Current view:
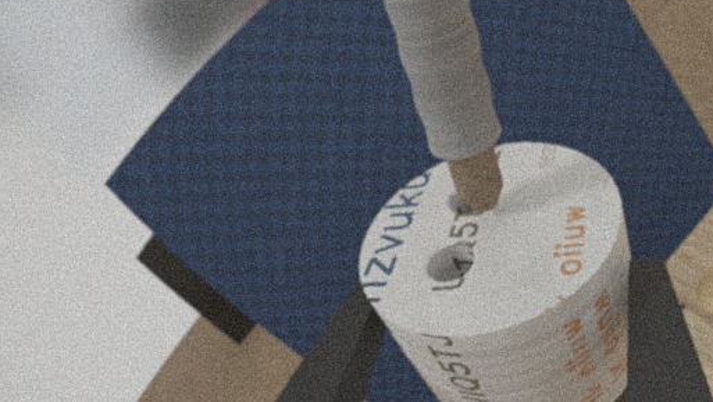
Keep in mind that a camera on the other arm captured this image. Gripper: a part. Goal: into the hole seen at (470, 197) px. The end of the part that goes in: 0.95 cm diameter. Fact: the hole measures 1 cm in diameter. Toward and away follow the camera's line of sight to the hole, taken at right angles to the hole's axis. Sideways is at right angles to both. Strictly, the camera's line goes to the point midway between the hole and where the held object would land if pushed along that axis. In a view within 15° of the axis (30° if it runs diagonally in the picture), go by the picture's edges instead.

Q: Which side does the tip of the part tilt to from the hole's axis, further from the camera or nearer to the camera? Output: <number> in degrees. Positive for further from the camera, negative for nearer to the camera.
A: +1
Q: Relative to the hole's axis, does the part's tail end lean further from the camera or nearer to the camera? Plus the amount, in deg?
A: 1° nearer
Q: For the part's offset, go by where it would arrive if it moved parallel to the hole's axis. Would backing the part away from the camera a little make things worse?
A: No
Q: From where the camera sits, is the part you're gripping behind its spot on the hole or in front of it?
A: In front
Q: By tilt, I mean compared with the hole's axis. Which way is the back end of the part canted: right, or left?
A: It's canted right.
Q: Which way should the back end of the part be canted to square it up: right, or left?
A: It should be canted left.
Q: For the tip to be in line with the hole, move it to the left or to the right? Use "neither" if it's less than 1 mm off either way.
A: Left
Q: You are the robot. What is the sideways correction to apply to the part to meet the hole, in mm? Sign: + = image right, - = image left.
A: -2 mm
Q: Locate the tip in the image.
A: [485, 203]
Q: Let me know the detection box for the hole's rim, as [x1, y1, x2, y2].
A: [448, 182, 492, 212]
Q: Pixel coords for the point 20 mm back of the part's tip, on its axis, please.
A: [460, 120]
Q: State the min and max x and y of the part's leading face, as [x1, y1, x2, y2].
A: [472, 194, 497, 212]
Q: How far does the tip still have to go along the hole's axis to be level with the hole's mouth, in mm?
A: 3 mm
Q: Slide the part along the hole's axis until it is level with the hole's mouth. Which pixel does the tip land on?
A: [488, 212]
